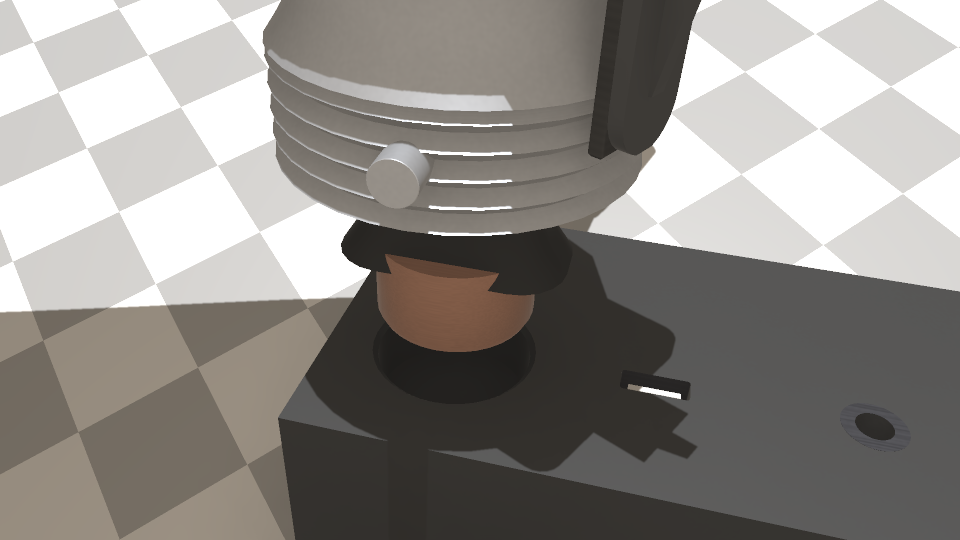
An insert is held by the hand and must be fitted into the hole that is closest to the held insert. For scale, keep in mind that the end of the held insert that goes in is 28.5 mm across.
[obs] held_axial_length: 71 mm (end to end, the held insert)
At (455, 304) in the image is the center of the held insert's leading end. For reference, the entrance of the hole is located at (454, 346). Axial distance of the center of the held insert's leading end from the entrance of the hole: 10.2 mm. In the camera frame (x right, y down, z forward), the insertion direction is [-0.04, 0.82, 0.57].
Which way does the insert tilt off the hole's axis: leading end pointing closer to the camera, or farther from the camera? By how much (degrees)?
0°

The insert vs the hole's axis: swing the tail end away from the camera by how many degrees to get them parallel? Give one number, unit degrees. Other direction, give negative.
0

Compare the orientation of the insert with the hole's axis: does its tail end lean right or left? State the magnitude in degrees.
0°
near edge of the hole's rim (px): (453, 400)
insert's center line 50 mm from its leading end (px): (463, 35)
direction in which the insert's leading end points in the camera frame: [-0.04, 0.82, 0.57]
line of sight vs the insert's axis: 53°
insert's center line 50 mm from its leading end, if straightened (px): (463, 35)
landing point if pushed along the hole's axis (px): (454, 346)
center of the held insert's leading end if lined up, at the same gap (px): (455, 304)
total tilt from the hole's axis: 0°
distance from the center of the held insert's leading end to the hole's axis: 0 mm
